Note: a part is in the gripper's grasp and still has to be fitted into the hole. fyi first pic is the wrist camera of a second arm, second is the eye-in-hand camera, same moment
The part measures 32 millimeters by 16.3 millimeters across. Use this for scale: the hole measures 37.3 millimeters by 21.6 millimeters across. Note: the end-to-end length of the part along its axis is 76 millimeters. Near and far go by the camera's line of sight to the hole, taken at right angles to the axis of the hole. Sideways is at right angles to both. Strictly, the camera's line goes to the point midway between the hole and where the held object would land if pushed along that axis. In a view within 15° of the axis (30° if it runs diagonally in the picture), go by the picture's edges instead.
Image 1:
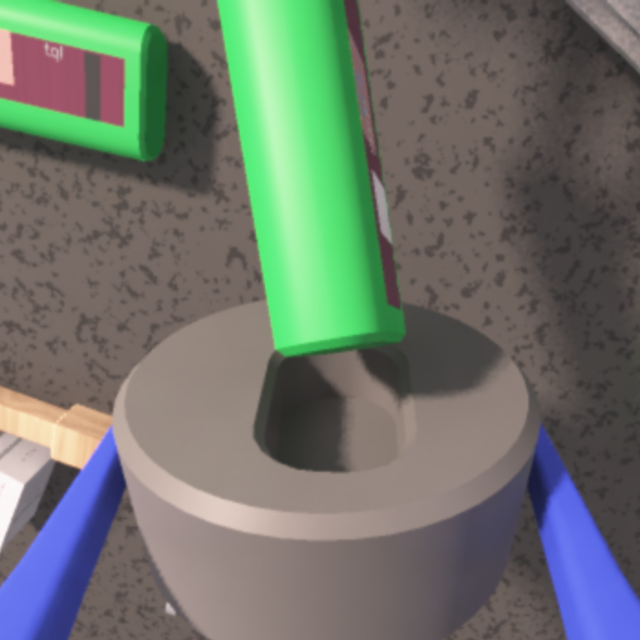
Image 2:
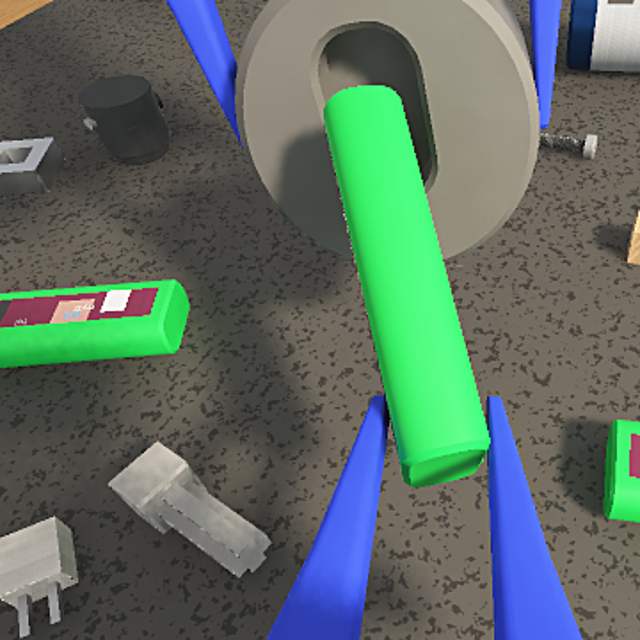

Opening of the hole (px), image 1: x=336, y=392
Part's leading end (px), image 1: x=347, y=348
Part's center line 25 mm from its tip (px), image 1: x=322, y=183
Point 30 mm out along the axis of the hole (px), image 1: x=336, y=204
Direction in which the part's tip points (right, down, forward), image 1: [0.15, 0.98, 0.11]
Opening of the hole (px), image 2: x=377, y=124
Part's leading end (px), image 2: x=365, y=139
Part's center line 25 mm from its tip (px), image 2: x=389, y=238
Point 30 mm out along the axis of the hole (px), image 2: x=362, y=184
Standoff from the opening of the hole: 8.1 mm
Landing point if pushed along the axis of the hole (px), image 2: x=369, y=125
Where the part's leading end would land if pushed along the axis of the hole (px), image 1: x=347, y=392
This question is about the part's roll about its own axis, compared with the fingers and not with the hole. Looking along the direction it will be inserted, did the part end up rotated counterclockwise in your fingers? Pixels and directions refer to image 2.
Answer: No
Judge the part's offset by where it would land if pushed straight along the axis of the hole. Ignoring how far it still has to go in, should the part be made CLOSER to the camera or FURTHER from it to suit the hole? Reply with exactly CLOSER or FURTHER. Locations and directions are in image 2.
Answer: CLOSER
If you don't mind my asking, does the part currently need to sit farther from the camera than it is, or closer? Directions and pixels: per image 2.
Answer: closer
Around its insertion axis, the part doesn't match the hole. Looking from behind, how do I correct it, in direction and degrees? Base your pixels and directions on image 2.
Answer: Counter-clockwise by 9°
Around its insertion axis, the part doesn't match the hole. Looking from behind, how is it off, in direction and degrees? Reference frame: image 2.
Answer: Clockwise by 9°
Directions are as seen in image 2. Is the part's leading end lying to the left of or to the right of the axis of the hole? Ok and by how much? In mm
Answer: 1.6 mm left
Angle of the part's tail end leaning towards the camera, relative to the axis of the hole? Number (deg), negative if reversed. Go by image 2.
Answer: -23
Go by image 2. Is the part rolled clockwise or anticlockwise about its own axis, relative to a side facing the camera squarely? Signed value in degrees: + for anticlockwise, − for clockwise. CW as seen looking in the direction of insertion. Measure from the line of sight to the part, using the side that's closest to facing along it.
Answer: -5
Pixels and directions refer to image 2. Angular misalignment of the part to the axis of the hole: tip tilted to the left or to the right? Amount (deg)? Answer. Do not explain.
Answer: 23 degrees left
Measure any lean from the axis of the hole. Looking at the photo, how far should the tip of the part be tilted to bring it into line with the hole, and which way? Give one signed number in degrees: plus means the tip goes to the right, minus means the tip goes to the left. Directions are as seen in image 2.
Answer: 23°
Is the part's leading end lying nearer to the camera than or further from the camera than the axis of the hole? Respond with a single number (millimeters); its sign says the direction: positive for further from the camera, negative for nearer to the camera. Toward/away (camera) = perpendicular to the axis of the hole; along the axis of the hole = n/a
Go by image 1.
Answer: -0.1
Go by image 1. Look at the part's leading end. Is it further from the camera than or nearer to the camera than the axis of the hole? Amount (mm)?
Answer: 0.1 mm nearer
